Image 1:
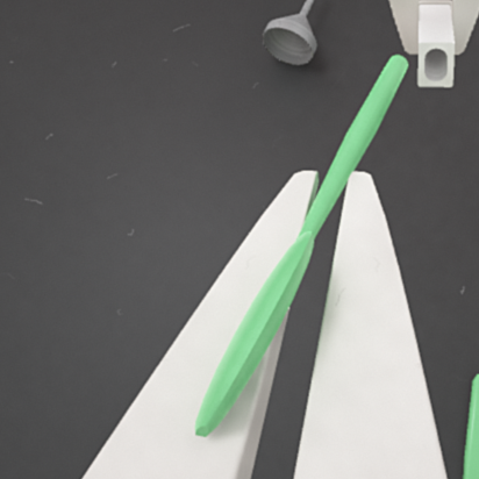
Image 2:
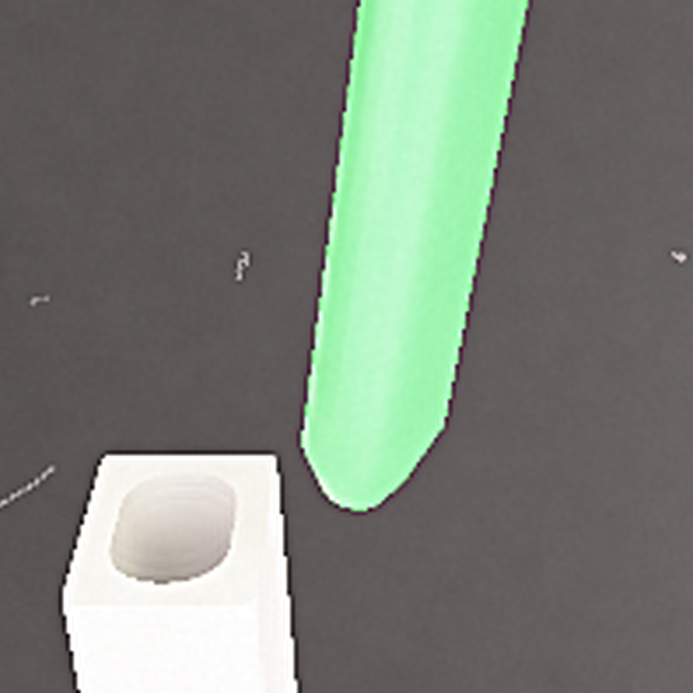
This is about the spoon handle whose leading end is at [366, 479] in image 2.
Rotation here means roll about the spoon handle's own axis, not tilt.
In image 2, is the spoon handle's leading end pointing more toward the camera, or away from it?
Away
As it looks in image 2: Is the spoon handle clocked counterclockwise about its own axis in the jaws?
No
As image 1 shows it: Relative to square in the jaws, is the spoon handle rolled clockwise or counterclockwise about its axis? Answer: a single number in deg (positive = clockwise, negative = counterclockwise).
30
